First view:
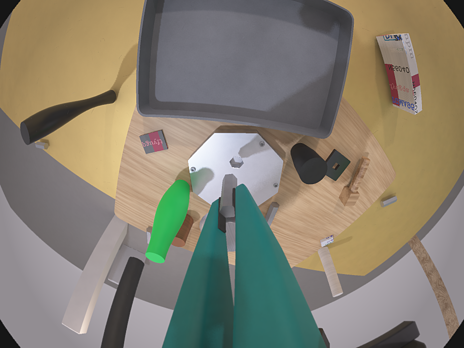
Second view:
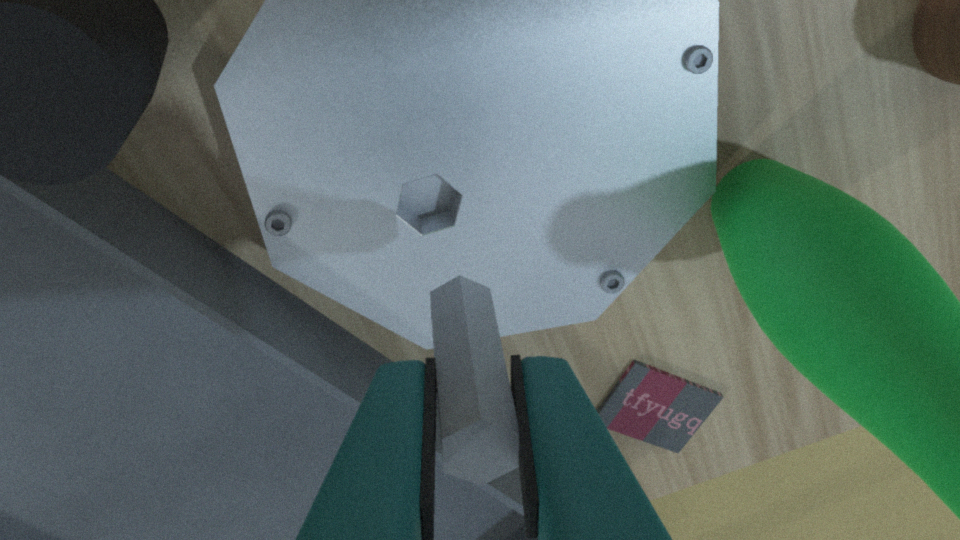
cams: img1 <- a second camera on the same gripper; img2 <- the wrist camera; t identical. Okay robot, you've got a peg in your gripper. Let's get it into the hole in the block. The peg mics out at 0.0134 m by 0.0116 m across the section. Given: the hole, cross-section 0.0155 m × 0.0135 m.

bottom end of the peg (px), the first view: [229, 179]
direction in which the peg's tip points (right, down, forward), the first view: [0.01, -0.53, 0.85]
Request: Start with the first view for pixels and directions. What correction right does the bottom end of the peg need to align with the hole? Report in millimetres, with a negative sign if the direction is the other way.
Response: 6.5
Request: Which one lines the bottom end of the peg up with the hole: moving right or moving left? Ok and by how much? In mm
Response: 6.5 mm right
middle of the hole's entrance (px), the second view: [429, 205]
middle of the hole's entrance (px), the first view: [236, 162]
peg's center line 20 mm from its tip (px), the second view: [469, 367]
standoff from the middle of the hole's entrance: 34.5 mm
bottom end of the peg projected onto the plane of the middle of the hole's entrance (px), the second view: [449, 223]
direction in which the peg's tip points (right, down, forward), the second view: [-0.11, -0.51, 0.86]
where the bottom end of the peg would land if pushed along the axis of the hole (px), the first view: [230, 161]
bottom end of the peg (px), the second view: [460, 304]
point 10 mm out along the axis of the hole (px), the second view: [431, 225]
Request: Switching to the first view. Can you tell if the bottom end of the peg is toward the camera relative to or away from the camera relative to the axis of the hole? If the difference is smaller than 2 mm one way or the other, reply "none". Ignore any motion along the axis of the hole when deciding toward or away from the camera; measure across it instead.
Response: none
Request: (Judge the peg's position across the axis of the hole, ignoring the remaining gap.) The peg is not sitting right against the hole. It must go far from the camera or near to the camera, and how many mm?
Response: Far from the camera, by 1.2 mm.
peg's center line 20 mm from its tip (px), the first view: [229, 193]
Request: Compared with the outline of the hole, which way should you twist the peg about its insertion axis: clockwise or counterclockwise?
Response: Twist it clockwise.
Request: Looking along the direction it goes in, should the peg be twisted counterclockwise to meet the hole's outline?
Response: No.
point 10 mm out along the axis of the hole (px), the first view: [236, 167]
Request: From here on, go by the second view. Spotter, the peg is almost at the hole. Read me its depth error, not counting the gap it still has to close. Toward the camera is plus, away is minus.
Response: -5.2 mm
